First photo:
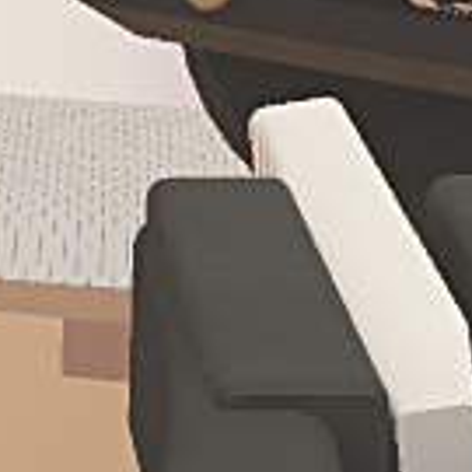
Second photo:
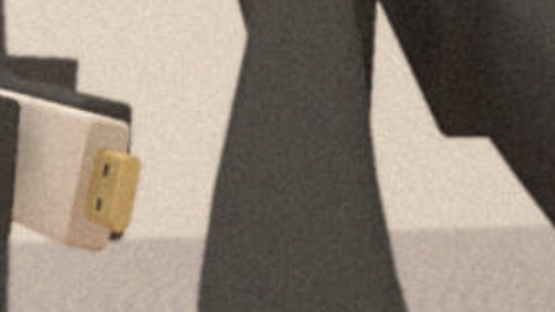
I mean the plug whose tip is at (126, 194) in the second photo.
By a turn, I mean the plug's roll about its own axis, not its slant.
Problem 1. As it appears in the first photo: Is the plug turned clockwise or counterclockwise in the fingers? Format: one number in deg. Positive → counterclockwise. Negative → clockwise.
9

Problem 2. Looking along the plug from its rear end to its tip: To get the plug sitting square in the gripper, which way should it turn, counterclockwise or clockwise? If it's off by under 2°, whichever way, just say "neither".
Clockwise

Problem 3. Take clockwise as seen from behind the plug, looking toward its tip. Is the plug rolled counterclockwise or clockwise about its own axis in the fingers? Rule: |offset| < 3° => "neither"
Counterclockwise
